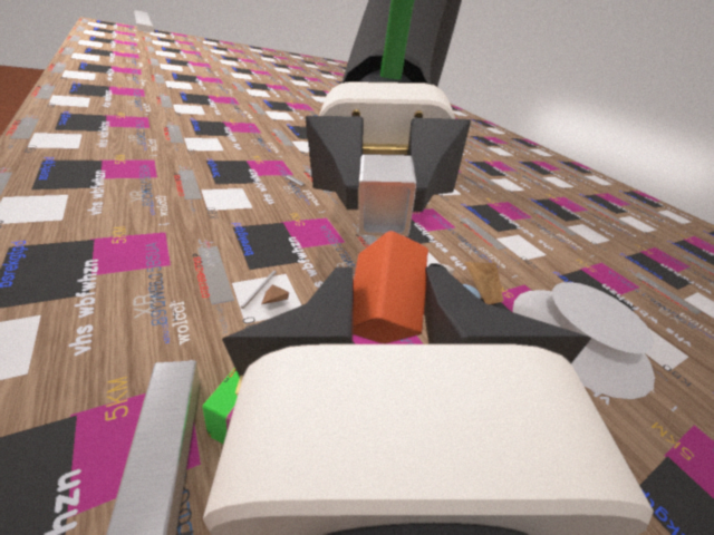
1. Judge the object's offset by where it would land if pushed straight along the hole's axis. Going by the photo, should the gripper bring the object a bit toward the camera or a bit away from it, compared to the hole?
A bit toward the camera, 1 mm.
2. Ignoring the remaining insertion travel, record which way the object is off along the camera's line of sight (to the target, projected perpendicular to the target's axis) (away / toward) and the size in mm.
Away, 1 mm
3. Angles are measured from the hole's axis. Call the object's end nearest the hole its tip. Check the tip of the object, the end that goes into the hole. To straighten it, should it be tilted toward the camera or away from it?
Away from it
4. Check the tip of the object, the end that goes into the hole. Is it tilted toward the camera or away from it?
Toward the camera
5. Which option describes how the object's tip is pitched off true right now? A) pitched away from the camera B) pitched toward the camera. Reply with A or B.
B
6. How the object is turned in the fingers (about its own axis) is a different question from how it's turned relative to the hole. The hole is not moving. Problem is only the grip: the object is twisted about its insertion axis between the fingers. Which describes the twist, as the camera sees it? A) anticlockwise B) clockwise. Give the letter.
B
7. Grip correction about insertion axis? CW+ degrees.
-29°
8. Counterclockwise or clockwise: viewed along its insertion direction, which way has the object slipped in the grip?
It has slipped clockwise in the grip.
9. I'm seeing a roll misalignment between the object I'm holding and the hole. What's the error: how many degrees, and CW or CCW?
31° CW
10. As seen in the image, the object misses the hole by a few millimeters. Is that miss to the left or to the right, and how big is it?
To the right, 2 mm
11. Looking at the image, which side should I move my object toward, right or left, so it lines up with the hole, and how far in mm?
Left, 2 mm
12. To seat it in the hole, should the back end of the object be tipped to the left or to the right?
right
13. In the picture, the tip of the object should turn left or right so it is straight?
left
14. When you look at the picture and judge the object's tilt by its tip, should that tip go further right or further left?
The tip should go further left.
